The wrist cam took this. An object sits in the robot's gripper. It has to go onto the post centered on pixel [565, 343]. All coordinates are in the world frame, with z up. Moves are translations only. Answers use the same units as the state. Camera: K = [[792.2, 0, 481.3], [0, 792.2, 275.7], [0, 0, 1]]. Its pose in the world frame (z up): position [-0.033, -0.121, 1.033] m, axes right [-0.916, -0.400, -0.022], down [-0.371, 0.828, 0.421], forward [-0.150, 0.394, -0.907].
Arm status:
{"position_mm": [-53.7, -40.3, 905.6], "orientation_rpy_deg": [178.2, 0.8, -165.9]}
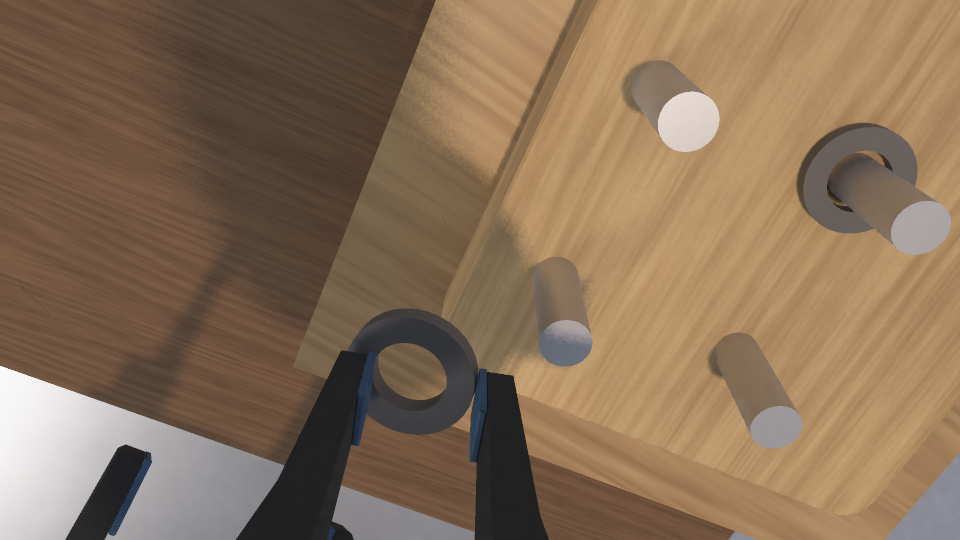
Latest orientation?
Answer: [178.2, 0.8, -165.9]
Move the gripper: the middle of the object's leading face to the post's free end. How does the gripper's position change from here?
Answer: [-28.7, -9.7, -14.2]
